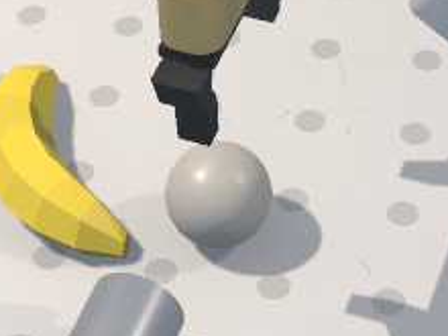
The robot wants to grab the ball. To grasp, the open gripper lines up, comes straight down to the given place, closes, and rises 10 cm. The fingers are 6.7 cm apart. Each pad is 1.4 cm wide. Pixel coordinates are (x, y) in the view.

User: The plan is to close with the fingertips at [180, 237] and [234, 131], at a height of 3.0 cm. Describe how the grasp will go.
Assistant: It's held firmly, and lifts cleanly.
